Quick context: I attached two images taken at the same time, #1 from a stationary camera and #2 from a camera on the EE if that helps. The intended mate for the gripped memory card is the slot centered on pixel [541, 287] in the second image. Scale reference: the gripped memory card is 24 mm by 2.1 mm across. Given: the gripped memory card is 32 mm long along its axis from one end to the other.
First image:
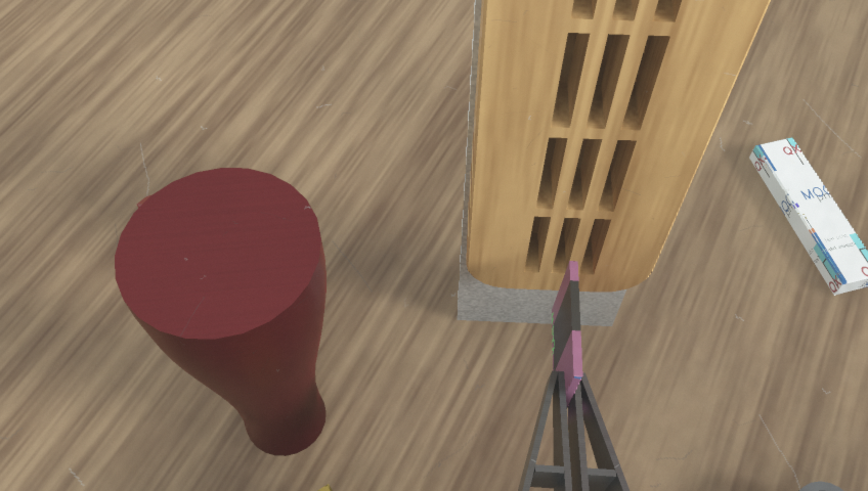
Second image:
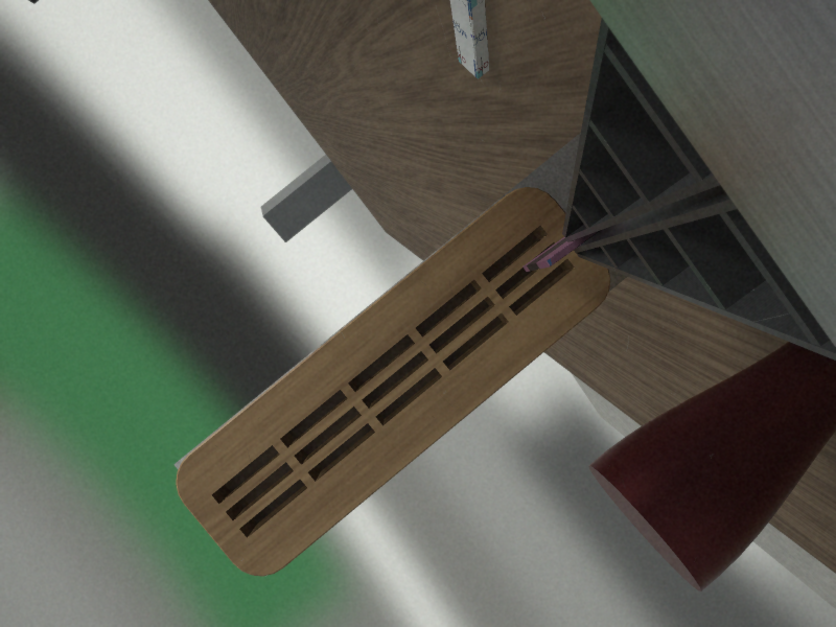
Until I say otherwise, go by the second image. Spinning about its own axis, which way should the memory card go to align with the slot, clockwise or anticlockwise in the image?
It should go anticlockwise.

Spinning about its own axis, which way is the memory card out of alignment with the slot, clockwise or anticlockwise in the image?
It's out clockwise.

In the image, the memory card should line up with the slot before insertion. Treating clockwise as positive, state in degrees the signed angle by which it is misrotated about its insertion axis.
+3.7°

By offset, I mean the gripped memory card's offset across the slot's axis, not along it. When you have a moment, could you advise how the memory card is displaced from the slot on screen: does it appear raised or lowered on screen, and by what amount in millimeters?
Raised, 11.0 mm

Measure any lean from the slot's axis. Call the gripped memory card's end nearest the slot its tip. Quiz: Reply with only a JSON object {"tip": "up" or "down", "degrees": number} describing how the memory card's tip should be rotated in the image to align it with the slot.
{"tip": "down", "degrees": 2.0}

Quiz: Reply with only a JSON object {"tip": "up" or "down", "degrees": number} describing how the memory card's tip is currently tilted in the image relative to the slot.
{"tip": "up", "degrees": 2.0}

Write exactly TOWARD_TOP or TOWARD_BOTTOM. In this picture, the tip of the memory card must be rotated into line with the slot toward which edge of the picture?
TOWARD_BOTTOM

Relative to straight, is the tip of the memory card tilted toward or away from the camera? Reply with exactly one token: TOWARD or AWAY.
AWAY

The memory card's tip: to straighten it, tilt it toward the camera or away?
Toward, by 1.9°.

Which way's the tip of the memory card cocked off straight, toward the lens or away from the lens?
Away

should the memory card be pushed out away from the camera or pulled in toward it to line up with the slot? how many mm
pulled in toward the camera, 6.6 mm

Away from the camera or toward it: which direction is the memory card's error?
Away from the camera.

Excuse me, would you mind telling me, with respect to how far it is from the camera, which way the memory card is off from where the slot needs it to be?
Too far from the camera
